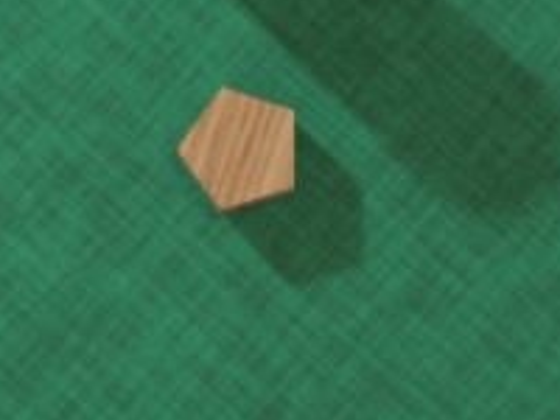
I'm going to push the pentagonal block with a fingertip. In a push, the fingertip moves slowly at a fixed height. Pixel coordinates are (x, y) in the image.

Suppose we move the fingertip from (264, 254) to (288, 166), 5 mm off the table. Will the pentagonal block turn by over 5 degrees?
Yes.
